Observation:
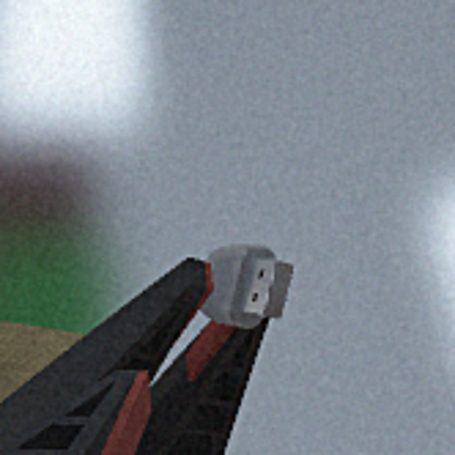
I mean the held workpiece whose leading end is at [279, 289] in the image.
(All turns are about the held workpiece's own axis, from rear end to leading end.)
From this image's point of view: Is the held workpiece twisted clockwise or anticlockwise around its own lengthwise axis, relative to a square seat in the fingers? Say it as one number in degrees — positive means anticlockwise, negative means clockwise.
-4
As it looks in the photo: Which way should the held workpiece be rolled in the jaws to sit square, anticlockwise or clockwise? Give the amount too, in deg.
Anticlockwise, 4°
